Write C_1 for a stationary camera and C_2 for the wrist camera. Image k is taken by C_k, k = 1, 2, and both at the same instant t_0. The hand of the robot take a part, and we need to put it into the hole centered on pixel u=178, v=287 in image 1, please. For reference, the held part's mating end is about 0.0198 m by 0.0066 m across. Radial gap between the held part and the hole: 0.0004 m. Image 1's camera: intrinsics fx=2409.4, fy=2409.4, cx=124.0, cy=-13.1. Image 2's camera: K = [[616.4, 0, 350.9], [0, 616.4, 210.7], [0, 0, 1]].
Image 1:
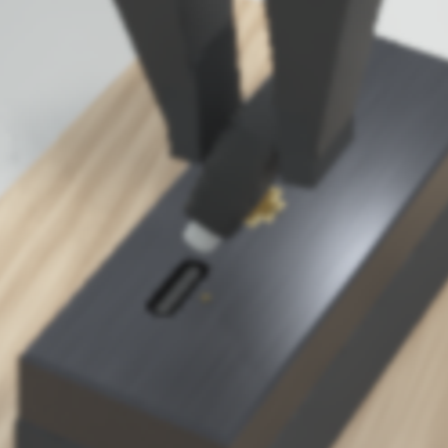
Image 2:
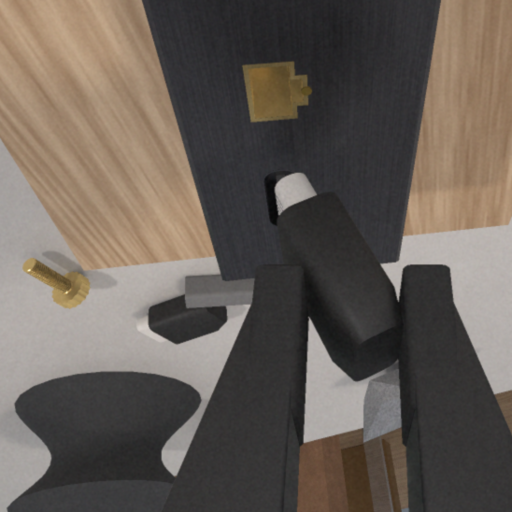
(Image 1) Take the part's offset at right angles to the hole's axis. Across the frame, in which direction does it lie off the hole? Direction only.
right

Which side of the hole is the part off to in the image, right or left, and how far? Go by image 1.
Right, 7.0 mm

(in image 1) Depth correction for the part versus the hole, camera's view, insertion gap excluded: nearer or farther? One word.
nearer

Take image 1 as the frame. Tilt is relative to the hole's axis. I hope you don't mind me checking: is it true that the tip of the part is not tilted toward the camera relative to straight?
Yes

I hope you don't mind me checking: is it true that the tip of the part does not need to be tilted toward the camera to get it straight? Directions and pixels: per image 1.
No

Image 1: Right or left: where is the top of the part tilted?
right

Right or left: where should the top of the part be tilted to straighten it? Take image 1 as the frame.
left

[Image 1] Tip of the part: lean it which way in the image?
Right
